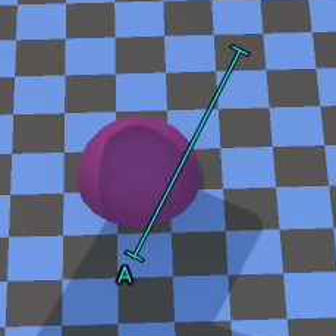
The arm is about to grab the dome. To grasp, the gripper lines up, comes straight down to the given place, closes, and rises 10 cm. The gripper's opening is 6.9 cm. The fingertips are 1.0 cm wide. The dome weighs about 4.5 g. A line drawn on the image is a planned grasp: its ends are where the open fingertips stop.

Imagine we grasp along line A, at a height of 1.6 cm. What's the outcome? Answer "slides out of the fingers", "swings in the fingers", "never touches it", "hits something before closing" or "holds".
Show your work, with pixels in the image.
Open fingertips: (134, 256) and (239, 50)
Way in: clear.
Between the pads: nothing. They close 0.4 cm short of it.
Answer: never touches it
